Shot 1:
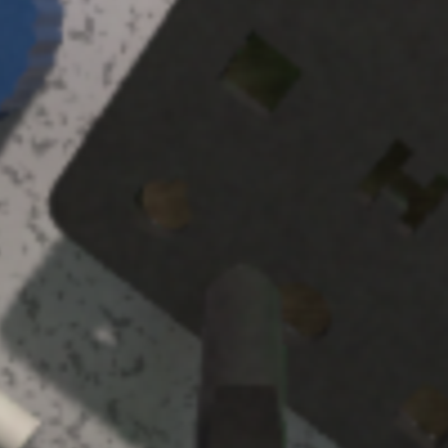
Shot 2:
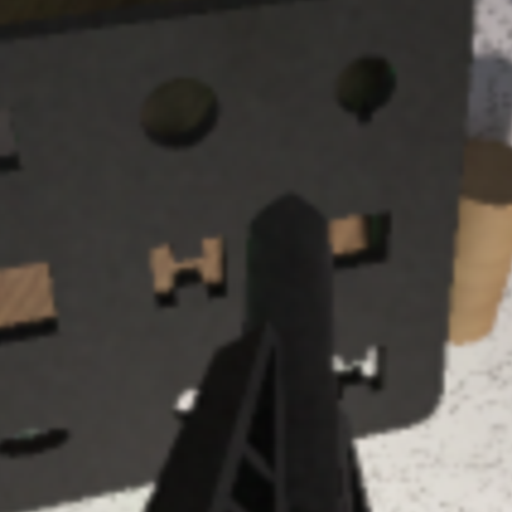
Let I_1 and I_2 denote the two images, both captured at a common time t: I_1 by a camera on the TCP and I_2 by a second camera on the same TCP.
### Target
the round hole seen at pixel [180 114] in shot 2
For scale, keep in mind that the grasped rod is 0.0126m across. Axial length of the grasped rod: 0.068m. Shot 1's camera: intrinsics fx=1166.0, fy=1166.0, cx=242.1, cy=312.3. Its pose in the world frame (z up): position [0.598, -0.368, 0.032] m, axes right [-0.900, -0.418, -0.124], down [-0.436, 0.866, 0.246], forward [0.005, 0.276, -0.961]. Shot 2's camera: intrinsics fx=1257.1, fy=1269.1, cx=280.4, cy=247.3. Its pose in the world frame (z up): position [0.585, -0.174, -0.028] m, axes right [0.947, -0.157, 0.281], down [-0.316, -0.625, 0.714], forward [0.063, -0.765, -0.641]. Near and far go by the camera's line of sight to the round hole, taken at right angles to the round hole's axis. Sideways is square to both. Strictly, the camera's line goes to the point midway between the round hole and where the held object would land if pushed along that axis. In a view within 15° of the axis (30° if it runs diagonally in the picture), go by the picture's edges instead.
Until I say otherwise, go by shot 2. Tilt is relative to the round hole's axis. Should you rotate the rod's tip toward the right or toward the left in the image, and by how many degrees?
Toward the left, 15.6°

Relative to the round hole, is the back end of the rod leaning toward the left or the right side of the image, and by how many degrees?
Toward the left side, 15.6 degrees

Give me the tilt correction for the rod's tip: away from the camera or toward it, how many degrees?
Toward the camera, 7.3°

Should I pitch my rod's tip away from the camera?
No.

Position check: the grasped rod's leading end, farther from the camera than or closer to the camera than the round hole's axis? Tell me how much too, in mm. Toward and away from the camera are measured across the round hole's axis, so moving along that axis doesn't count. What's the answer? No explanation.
12.4 mm farther

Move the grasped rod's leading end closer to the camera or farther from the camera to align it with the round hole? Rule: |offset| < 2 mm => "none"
Closer

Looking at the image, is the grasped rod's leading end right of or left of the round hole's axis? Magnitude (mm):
8.8 mm right

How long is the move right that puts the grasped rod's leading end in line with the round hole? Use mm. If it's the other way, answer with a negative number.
-8.8
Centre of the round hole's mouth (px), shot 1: x=296, y=314
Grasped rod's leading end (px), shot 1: x=243, y=278
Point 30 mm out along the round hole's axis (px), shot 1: x=258, y=388
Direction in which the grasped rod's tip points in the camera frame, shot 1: [0.01, -0.57, 0.82]
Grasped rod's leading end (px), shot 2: x=289, y=208
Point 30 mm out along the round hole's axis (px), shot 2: x=227, y=216
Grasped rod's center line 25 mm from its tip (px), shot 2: x=289, y=307
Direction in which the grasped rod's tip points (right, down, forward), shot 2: [0.01, -0.57, 0.82]
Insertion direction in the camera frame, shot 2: [-0.28, -0.56, 0.78]
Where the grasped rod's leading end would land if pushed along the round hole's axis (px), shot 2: x=257, y=147
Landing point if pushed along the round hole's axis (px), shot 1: x=269, y=240
